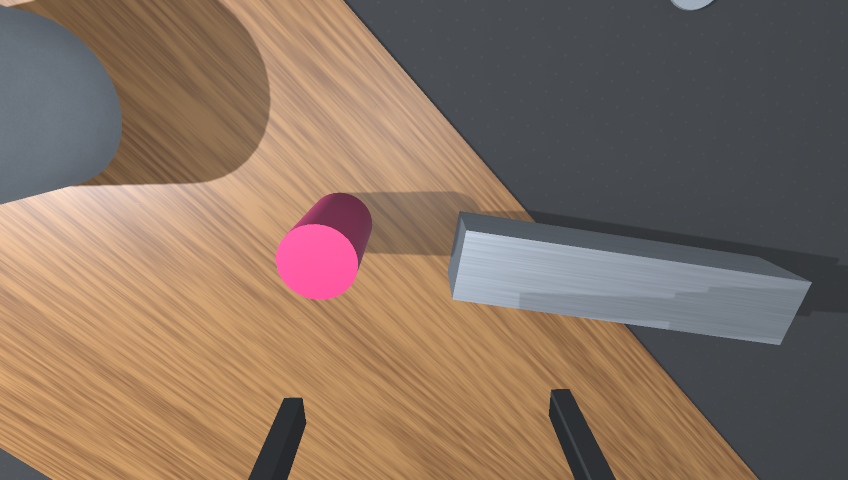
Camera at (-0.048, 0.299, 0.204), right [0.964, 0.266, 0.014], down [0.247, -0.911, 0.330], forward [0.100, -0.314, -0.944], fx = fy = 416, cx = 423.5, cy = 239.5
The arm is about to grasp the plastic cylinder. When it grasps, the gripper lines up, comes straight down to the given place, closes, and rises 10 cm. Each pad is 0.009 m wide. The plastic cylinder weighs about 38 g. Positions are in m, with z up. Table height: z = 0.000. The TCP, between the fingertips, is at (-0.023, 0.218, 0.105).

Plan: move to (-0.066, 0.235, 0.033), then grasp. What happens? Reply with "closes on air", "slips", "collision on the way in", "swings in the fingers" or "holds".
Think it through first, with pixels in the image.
Open fingertips: (256, 237) and (421, 232)
Their height above the table: 0.033 m
Way in: clear.
The fingers overlap it by 0.020 m from their tips.
Width at the pads: 0.031 m
Once gripped, the pads press on it head-on.
Weight: about 38 g
Center of mass: (330, 240), 0.004 m horizontally from the middle of where it's gripped
The pads can hold that.
Answer: holds

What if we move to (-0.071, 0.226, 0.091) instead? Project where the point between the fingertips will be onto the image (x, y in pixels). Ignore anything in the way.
(282, 317)

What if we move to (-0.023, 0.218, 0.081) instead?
(425, 354)

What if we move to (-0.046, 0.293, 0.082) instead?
(418, 120)

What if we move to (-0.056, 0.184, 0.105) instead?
(297, 469)
